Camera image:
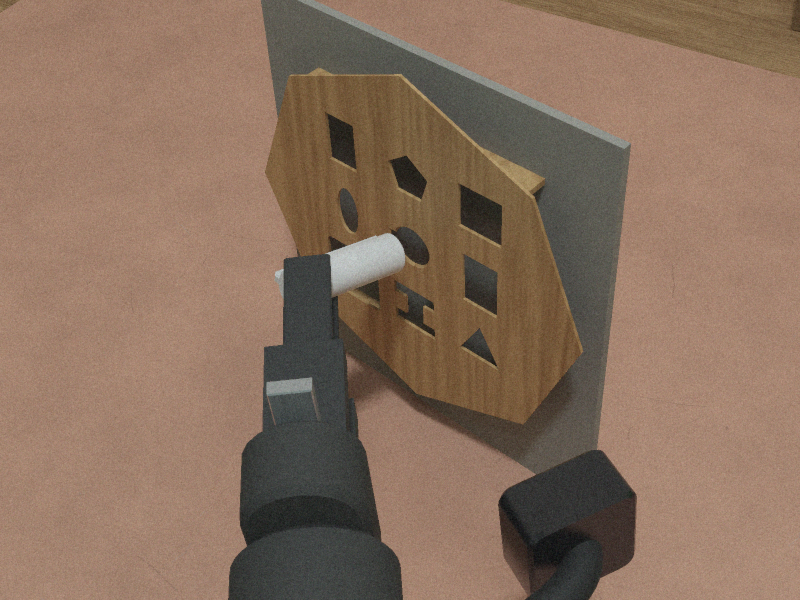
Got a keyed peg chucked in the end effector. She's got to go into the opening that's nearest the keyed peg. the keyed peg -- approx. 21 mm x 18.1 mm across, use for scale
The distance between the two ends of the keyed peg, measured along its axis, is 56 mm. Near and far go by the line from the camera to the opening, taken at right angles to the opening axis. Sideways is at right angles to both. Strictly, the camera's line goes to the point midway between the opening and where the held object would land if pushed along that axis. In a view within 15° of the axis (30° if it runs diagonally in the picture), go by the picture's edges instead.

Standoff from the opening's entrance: 12.0 mm
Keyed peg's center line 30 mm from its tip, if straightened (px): (346, 288)
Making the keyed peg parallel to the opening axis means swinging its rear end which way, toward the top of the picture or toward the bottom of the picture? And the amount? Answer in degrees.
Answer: Down, 13.9°
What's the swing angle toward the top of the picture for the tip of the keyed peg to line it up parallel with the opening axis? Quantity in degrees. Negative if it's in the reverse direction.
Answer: 13.9
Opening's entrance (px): (411, 247)
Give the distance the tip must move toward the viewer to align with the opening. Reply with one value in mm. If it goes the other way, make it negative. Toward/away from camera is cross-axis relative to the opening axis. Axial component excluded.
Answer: -4.8
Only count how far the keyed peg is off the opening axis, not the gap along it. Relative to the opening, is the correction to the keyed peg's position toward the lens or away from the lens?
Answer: Away from the lens
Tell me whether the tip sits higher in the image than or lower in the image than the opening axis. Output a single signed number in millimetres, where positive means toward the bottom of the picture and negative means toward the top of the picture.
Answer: -3.2
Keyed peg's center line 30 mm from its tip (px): (339, 272)
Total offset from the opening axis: 5.8 mm
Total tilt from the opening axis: 14.5°
